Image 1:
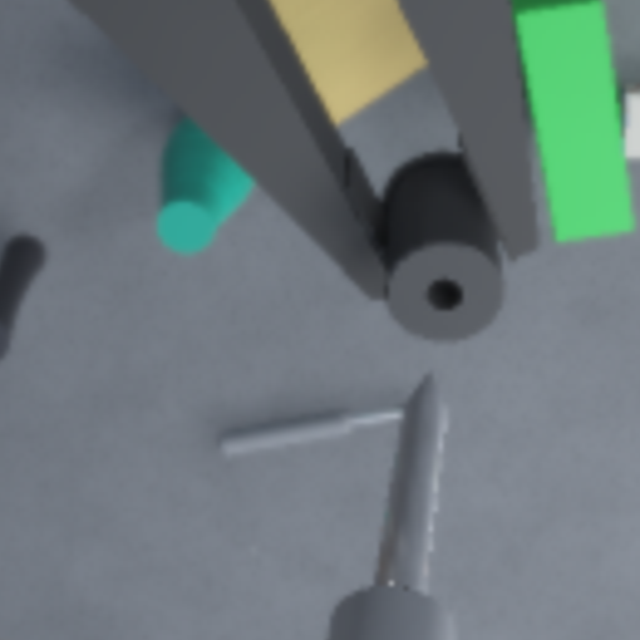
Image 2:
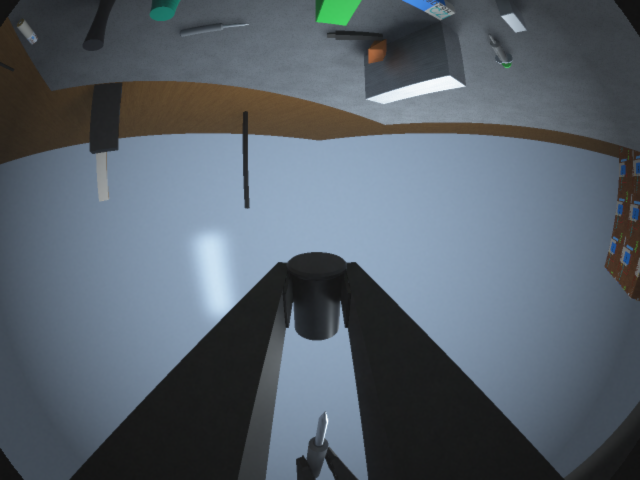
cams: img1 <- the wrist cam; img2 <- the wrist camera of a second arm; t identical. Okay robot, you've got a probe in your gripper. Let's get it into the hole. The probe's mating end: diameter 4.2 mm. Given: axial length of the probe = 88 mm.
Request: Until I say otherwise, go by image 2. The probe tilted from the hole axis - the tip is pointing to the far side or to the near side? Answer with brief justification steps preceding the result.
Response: Tip at [325, 411]
50 mm back along its center line: [316, 455]
If it were straight, that would be at [322, 453]
The difference has a component of 2.4 px to the near side
At about 1.48 px/mm, that's 2.4 / 1.48 = 1.6 mm
Its rear end leans asin(1.6 / 50) = 2° that way, so its tip points to the far side
Final answer: Far side

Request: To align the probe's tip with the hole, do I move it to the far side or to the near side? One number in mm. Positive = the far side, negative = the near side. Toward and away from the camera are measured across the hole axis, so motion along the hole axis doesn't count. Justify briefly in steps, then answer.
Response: Image 2: tip at [325, 411], hole at [316, 327]
Image 1: tip at [429, 374], hole at [444, 294]
Let g be the gap along the axis, d the offset away from image 2's camera, and s the offset to the right in image 2
s ≈ 3.7 mm
In image 2 it looks 36.7 mm out along the axis: 0.78 g - 0.62 d + 0.02 s = 36.7
In image 1 it looks 7.9 mm out along the axis: 0.53 g + 0.78 d - 0.32 s = 7.9
Solving: g = 36.5 mm, d = -13.2 mm
Final answer: 13.2

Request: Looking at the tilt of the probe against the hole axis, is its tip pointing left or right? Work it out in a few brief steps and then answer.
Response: Tip at [325, 411]
50 mm back along its center line: [316, 455]
If it were straight, that would be at [322, 453]
The difference has a component of 6.7 px left
At about 1.83 px/mm, that's 6.7 / 1.83 = 3.7 mm
Its rear end leans asin(3.7 / 50) = 4° that way, so its tip points right
Final answer: Right
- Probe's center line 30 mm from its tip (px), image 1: [397, 596]
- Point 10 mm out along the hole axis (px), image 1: [445, 337]
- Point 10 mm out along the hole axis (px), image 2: [316, 347]
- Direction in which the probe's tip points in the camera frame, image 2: [0.07, -0.96, -0.26]
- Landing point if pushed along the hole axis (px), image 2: [327, 352]
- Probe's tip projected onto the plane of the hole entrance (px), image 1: [430, 203]
